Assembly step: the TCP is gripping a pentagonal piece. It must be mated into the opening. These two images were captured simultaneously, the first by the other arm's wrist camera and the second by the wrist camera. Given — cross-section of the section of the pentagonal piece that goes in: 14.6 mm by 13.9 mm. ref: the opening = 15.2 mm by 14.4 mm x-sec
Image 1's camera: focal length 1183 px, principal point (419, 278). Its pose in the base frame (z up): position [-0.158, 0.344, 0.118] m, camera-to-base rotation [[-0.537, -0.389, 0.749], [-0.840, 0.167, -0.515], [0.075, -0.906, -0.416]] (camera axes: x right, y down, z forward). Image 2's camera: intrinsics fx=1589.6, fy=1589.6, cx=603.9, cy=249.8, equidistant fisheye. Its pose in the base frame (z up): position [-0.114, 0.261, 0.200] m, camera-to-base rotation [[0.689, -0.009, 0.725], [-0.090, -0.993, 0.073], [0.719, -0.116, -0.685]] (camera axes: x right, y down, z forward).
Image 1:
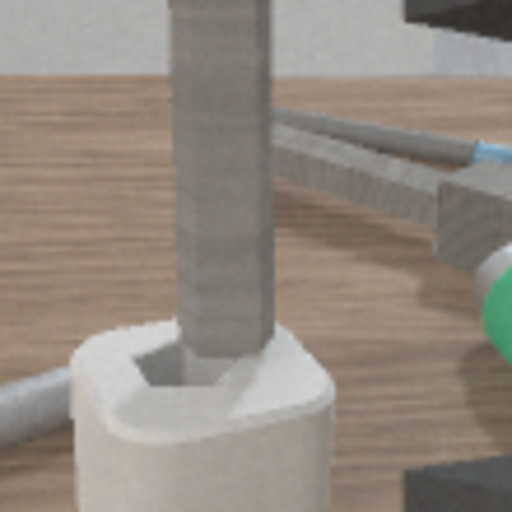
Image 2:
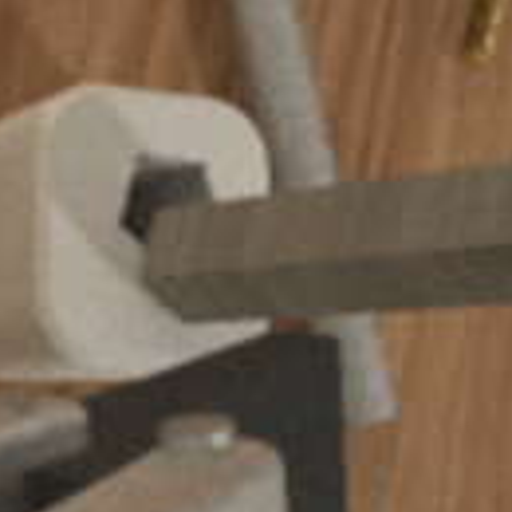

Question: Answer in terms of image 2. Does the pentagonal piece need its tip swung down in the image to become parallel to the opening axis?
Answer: yes
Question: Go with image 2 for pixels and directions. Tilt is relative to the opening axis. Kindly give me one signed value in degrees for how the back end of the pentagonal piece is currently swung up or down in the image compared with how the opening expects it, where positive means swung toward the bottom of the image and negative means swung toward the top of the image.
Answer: +4°
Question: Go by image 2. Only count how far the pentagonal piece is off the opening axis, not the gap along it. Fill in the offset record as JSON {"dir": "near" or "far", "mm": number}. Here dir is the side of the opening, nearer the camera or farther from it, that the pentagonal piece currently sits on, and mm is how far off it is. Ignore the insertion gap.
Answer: {"dir": "near", "mm": 1.8}
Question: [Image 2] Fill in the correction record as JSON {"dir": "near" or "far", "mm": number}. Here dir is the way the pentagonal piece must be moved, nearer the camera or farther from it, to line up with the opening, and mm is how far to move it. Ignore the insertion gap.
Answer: {"dir": "far", "mm": 1.8}
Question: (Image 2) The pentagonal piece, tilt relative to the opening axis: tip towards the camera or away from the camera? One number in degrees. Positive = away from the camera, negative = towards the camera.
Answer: -8
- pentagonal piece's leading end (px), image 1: (227, 345)
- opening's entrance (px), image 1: (184, 362)
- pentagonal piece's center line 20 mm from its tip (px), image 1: (225, 216)
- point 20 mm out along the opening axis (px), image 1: (183, 240)
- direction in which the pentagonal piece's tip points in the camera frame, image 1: [-0.03, 0.96, 0.27]
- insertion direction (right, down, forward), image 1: [-0.08, 0.91, 0.42]
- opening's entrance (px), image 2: (173, 209)
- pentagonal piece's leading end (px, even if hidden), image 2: (180, 263)
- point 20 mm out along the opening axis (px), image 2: (262, 186)
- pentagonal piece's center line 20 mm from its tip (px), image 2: (293, 251)
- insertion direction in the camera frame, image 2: [-0.72, 0.12, 0.68]
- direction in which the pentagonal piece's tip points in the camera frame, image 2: [-0.82, 0.07, 0.57]
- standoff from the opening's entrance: 1.7 mm
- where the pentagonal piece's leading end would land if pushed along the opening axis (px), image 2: (173, 264)
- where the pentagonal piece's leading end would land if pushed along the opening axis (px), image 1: (227, 354)
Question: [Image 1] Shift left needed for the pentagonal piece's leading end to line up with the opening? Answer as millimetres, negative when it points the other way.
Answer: +6.4
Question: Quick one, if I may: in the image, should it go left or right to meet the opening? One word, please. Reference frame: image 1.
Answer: left
